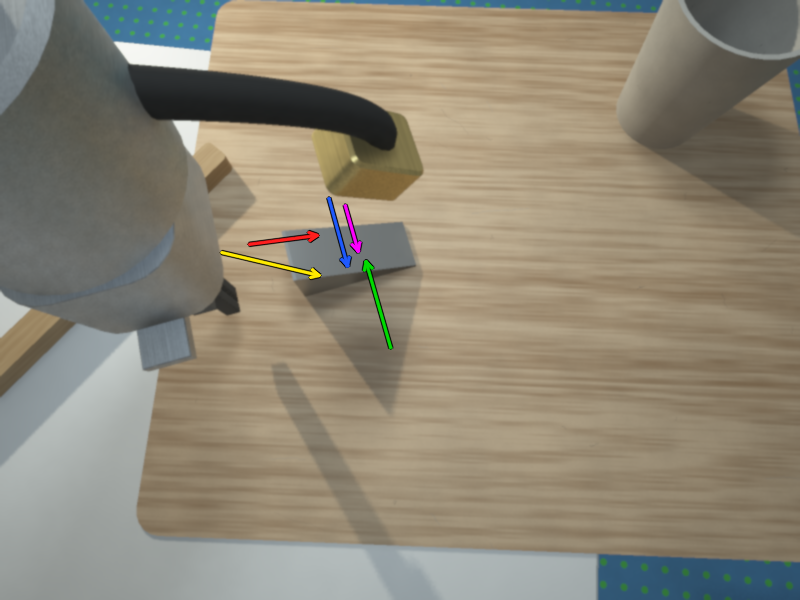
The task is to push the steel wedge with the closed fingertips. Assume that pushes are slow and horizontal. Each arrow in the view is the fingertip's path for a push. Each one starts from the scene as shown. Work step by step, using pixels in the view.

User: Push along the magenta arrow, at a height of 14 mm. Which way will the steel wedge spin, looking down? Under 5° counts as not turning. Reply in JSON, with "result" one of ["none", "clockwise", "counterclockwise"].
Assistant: Center of mass: [336, 257]
Path: [345, 205] to [358, 251]
Looking along the push, its line passes 14 mm left of the center of mass.
Pushing on the left turns it clockwise.
Answer: {"result": "clockwise"}

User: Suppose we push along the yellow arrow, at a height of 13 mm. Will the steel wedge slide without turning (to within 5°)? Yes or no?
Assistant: Center of mass: [336, 257]
Path: [221, 252] to [319, 275]
Looking along the push, its line passes 15 mm right of the center of mass.
Pushing on the right turns it counterclockwise.
Answer: No

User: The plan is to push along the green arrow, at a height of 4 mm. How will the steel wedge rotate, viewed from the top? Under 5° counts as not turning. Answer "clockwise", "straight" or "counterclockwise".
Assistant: Center of mass: [336, 257]
Path: [390, 347] to [366, 261]
Looking along the push, its line passes 18 mm right of the center of mass.
Pushing on the right turns it counterclockwise.
Answer: counterclockwise
